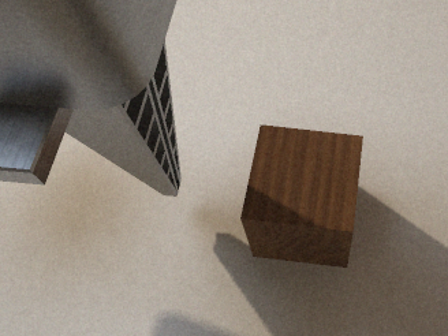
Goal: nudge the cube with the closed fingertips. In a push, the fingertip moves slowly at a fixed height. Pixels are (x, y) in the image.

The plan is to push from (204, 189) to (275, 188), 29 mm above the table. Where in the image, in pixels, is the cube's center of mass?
(305, 199)

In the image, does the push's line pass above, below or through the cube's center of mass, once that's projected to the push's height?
Through it

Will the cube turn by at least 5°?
No
